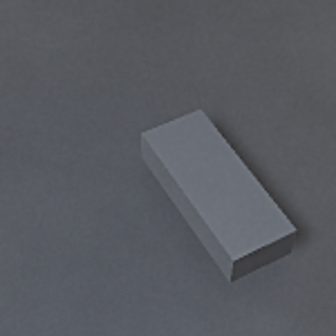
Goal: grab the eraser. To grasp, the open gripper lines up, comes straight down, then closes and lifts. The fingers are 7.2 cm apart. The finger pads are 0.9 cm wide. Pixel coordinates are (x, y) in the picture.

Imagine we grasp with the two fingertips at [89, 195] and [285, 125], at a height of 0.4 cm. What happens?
It's held firmly, and lifts cleanly.
